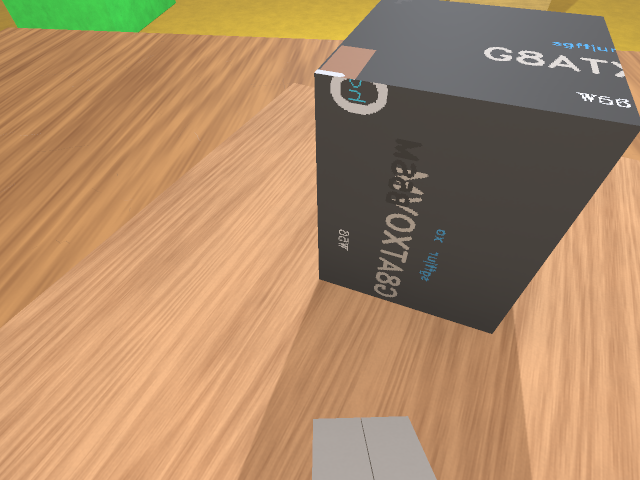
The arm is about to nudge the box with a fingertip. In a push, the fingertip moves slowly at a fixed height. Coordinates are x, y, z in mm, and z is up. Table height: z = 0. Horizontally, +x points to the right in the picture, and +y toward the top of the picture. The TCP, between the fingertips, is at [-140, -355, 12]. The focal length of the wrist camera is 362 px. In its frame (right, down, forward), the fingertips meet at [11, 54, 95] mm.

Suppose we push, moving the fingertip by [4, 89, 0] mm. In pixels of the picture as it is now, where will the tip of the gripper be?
[355, 210]

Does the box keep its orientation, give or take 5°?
No
